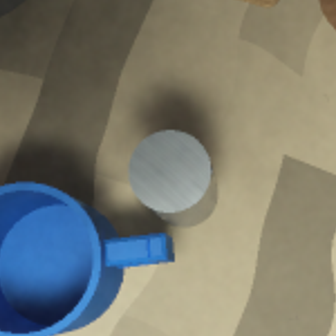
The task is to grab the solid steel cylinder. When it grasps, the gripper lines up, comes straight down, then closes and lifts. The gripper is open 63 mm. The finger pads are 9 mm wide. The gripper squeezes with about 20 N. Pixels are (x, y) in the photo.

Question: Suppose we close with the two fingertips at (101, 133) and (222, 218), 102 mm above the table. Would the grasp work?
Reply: No.
